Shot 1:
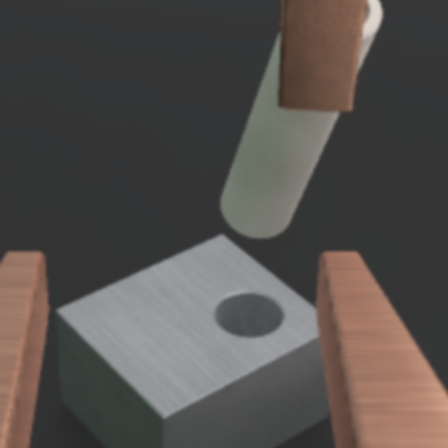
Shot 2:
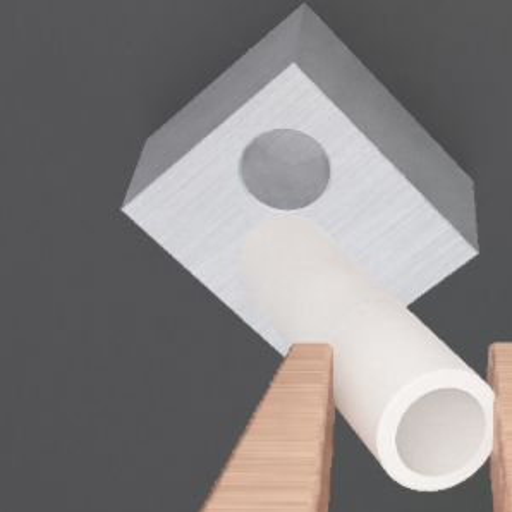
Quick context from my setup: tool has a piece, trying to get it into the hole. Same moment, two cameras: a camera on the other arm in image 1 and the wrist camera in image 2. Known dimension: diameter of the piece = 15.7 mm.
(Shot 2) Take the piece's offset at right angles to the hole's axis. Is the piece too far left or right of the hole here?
right
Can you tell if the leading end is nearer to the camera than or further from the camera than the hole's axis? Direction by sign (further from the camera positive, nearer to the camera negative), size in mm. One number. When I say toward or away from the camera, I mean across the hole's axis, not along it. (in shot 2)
-0.9
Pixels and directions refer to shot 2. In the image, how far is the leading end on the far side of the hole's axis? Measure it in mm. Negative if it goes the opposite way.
-0.9
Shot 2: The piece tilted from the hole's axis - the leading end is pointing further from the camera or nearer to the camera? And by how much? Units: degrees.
further, 15 degrees
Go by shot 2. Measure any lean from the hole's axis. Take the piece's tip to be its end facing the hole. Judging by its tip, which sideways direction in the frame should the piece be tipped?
Right
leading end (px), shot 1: [256, 207]
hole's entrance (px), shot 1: [248, 313]
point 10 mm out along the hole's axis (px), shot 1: [250, 280]
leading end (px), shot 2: [285, 261]
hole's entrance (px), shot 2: [285, 172]
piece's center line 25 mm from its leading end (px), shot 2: [333, 314]
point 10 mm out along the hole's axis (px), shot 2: [280, 198]
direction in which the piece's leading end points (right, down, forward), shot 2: [-0.35, -0.34, 0.87]
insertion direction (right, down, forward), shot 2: [0.00, -0.54, 0.84]
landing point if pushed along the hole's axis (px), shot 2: [299, 169]
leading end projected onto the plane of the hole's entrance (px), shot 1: [250, 320]
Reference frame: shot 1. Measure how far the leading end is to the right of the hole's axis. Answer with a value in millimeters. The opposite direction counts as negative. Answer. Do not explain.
0.5
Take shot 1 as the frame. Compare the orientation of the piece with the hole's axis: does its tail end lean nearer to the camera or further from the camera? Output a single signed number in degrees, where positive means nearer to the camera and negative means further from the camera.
21
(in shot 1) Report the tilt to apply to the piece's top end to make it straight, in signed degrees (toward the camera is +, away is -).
-21°
